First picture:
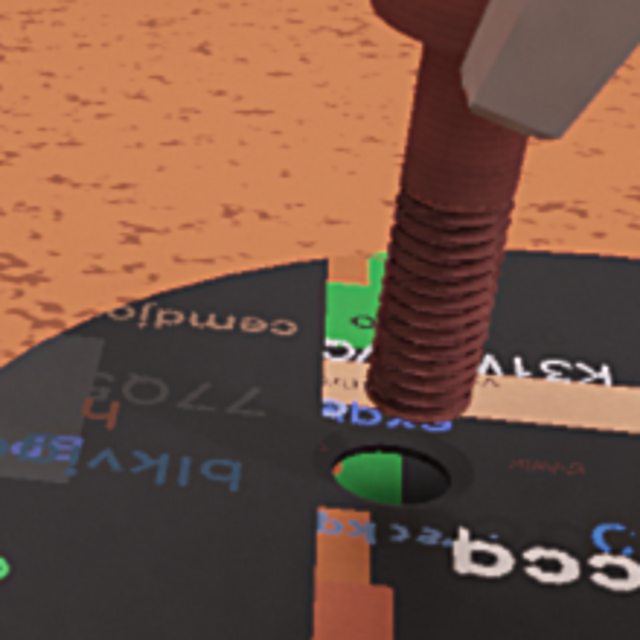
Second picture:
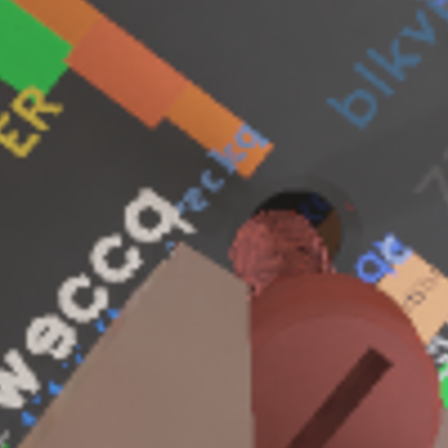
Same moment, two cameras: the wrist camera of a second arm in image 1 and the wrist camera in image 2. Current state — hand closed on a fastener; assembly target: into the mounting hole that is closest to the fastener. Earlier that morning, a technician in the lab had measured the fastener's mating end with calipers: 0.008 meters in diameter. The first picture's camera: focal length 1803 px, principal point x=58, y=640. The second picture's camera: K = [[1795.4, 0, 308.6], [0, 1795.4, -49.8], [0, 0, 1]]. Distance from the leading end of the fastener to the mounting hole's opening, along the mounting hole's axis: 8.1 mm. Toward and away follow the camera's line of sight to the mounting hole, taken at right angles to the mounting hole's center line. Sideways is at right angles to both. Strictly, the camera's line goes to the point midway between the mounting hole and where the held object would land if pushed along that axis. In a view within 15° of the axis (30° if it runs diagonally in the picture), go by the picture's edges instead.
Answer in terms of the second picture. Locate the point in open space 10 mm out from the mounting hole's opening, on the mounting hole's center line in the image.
x=318, y=280

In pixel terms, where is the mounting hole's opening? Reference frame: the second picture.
x=295, y=240

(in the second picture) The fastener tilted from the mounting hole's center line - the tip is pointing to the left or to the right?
Right

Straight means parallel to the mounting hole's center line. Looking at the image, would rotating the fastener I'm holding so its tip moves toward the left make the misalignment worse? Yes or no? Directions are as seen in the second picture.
No

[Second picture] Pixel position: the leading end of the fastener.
x=277, y=253

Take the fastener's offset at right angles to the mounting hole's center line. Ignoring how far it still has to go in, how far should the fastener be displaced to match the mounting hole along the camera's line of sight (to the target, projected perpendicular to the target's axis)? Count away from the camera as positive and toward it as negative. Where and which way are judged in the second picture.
+3.3 mm

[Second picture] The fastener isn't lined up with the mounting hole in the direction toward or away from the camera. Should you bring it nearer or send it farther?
Farther

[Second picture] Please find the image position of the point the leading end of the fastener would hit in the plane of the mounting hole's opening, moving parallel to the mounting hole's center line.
x=260, y=221

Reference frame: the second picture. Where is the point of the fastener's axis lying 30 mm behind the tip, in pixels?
x=321, y=383

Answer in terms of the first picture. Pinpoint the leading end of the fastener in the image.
x=417, y=395

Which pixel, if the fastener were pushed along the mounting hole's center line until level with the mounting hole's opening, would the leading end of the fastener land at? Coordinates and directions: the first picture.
x=401, y=490

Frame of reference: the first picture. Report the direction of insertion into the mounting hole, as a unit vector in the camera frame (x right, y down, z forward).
[-0.03, 0.81, 0.59]

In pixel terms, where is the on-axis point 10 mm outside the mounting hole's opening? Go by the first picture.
x=412, y=347

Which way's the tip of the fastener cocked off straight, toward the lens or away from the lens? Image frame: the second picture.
Away

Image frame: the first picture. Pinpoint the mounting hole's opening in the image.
x=393, y=464

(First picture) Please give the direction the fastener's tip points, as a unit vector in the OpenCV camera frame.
[-0.03, 0.74, 0.67]

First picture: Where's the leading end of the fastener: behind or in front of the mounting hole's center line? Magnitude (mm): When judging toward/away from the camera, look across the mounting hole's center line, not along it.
In front, 3.7 mm

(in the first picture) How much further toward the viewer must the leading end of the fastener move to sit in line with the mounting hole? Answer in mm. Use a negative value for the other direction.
-3.7

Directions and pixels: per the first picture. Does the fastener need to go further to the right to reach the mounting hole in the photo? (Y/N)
N

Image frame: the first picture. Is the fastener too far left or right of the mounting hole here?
right

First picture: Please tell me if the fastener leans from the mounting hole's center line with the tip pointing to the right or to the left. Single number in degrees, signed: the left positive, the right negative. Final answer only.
1.0

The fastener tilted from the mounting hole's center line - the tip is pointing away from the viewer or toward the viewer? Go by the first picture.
Away

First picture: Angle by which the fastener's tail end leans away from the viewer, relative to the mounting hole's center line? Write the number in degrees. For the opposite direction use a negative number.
-5.7
